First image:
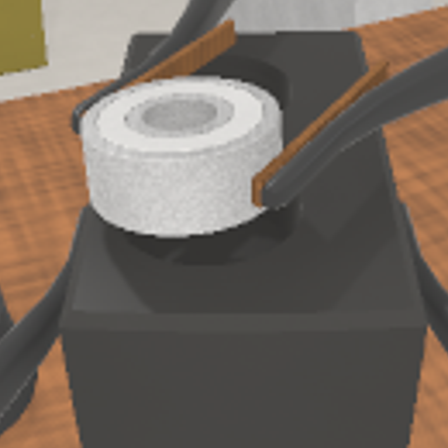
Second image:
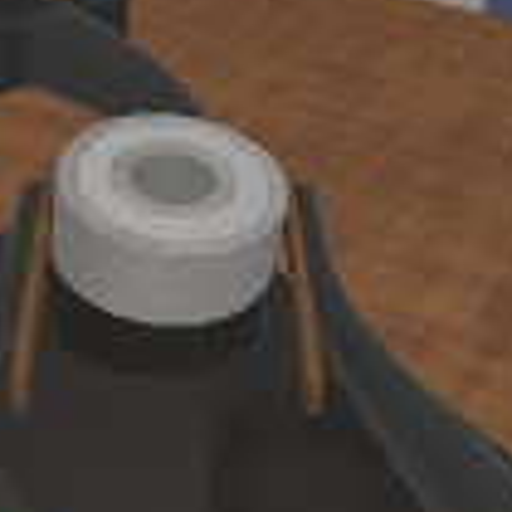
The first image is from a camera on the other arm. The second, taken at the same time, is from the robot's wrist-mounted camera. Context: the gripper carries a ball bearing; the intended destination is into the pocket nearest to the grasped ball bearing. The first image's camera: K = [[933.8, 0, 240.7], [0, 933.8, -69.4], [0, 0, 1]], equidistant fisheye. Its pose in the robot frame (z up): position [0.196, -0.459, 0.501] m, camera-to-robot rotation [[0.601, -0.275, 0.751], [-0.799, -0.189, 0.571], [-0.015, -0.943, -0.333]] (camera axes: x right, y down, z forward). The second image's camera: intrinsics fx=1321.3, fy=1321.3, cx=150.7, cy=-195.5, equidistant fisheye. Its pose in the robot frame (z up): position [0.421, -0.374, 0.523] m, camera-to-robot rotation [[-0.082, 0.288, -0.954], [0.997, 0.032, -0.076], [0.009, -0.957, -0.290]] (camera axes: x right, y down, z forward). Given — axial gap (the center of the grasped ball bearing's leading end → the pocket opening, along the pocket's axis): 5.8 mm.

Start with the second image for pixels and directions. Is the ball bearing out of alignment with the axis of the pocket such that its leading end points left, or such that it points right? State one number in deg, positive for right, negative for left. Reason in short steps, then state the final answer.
Leading end at (162, 249)
10 mm back along its center line: (171, 188)
If it were straight, that would be at (162, 185)
The difference has a component of 8.9 px right
At about 8.06 px/mm, that's 8.9 / 8.06 = 1.1 mm
Its rear end leans asin(1.1 / 10) = 6° that way, so its leading end points left
So: -6
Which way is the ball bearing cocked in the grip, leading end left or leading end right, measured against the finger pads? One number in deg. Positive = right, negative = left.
-6
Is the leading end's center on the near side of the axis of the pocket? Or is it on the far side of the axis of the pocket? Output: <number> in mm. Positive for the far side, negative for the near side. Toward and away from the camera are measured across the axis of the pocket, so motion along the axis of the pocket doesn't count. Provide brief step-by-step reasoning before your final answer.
The second image: leading end at (162, 249), pocket at (155, 302)
The first image: leading end at (186, 185), pocket at (207, 205)
Let g be the gap along the axis, d the offset away from the second image's camera, and s the offset to the right in the second image
s ≈ 0.9 mm
In the second image it looks 6.9 mm out along the axis: 0.79 g + 0.62 d = 6.9
In the first image it looks 3.1 mm out along the axis: 0.8 g - 0.49 d + 0.35 s = 3.1
Solving: g = 5.8 mm, d = 3.8 mm
So: +3.8
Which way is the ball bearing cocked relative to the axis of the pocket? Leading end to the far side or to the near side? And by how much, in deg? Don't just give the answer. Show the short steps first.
Leading end at (162, 249)
10 mm back along its center line: (171, 188)
If it were straight, that would be at (162, 185)
The difference has a component of 3.1 px to the near side
At about 4.33 px/mm, that's 3.1 / 4.33 = 0.7 mm
Its rear end leans asin(0.7 / 10) = 4° that way, so its leading end points to the far side
So: 4° to the far side
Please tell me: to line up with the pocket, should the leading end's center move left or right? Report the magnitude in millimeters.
0.9 mm left
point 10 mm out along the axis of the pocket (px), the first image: (205, 151)
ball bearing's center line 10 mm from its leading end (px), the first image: (180, 124)
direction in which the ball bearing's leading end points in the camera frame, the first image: [0.07, 0.97, 0.23]
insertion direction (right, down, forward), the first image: [0.01, 0.94, 0.34]
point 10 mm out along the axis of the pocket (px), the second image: (155, 240)
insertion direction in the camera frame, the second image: [0.00, 0.96, 0.28]
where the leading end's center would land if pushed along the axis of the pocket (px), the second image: (162, 284)
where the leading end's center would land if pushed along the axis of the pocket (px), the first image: (188, 215)
